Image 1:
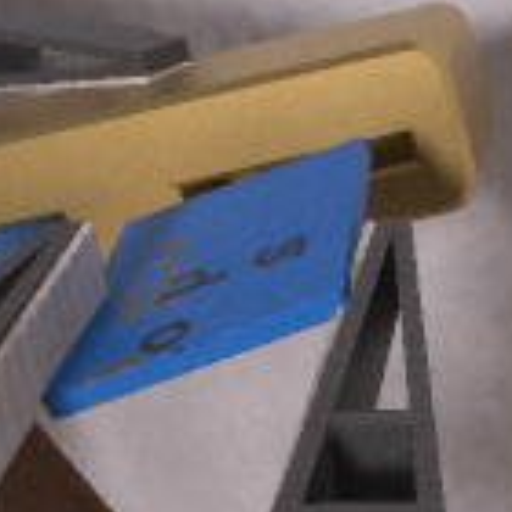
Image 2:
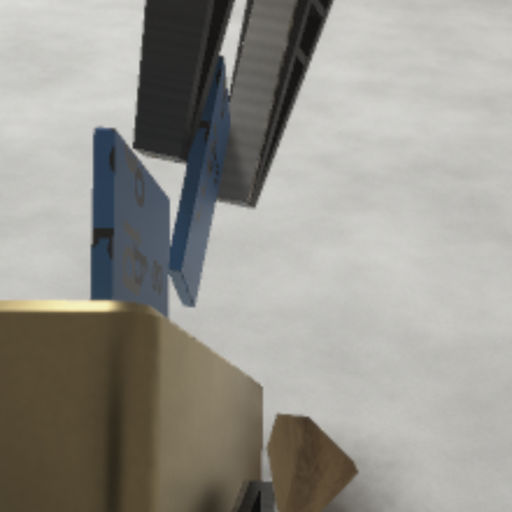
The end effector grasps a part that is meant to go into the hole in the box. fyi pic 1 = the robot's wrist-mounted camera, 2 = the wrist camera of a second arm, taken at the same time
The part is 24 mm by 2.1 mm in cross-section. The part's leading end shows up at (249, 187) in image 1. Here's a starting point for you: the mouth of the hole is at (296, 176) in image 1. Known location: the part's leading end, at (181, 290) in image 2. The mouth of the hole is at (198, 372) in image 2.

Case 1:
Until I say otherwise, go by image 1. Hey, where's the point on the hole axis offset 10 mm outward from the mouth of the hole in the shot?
(275, 202)

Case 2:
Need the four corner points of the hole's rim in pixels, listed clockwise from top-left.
(177, 190), (407, 136), (414, 162), (185, 215)

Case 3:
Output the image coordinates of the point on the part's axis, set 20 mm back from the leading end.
(219, 283)

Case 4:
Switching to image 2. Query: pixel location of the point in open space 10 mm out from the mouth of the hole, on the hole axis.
(199, 306)

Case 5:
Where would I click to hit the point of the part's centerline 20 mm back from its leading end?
(206, 164)

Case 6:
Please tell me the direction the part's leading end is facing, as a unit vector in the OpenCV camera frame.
[-0.16, 0.98, -0.14]

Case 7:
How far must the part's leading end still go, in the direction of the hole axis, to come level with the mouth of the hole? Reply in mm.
12 mm

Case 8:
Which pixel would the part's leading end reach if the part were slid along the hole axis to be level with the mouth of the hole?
(180, 371)

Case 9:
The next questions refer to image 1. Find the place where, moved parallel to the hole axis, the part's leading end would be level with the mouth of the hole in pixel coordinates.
(276, 157)

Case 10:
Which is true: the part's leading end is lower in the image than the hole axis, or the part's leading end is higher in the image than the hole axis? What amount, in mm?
2 mm higher

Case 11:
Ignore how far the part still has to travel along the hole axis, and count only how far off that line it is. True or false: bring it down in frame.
True

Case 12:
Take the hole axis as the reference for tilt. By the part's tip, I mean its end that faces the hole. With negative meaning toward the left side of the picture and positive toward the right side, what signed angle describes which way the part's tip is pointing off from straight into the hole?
-5°

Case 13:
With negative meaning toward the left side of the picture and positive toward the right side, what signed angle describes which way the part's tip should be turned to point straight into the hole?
+5°

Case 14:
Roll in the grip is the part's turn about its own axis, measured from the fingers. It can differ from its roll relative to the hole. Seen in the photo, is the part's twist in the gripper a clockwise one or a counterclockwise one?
It's a counterclockwise twist.

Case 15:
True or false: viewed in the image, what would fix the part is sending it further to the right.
True

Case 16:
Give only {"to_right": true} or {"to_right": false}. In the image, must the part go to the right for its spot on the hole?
{"to_right": true}

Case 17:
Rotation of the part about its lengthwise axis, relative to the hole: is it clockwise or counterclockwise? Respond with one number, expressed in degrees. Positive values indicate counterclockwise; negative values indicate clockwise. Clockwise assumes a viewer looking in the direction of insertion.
6

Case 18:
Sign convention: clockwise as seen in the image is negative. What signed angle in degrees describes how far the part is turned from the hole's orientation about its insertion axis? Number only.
6

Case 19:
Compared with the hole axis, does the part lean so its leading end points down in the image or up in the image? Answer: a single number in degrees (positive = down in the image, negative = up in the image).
-9

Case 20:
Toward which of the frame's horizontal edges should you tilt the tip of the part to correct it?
Toward the bottom edge
